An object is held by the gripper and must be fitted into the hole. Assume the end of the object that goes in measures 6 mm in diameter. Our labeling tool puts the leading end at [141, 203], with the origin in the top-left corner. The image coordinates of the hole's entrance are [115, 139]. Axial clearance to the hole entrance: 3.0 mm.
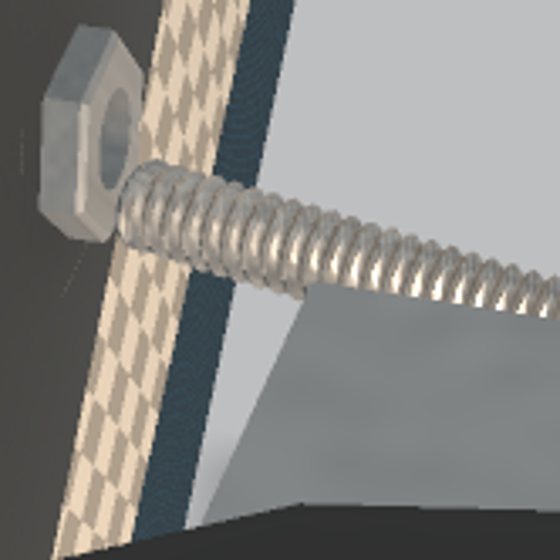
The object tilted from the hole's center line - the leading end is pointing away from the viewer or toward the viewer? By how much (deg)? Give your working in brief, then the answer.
If it were straight, the object would be seen about 76° from end-on
It's seen about 60° from end-on
Its tail end leans 76 - 60 = 16° toward the viewer, so its leading end points away from the viewer
So: 16 degrees away

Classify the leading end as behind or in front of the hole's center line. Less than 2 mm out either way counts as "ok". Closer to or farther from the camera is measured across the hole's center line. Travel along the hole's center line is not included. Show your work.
Leading end at [141, 203], hole at [115, 139]
Gap along the axis ≈ 3.0 mm
Pushed straight in, it lands at [91, 196]
Its miss has a component of 16.5 px toward the viewer
Scale that way ≈ 4.6 px/mm
Offset = 16.5 / 4.6 = 3.6 mm
So: in front

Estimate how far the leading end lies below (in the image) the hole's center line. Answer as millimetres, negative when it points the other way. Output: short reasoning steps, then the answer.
Leading end at [141, 203], hole at [115, 139]
Gap along the axis ≈ 3.0 mm
Pushed straight in, it lands at [91, 196]
Its miss has a component of 60.0 px toward the bottom of the picture
Scale that way ≈ 15.9 px/mm
Offset = 60.0 / 15.9 = 3.8 mm
So: 3.8

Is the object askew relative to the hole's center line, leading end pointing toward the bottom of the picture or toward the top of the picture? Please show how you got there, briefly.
Leading end at [141, 203]
20 mm back along its center line: [436, 291]
If it were straight, that would be at [465, 247]
The difference has a component of 45.1 px toward the bottom of the picture
At about 16.16 px/mm, that's 45.1 / 16.16 = 2.8 mm
Its tail end leans asin(2.8 / 20) = 8° that way, so its leading end points toward the top of the picture
So: up

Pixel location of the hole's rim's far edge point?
[129, 142]

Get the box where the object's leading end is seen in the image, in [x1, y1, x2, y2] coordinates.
[113, 158, 168, 247]

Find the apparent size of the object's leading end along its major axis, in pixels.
93

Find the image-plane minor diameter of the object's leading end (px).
49
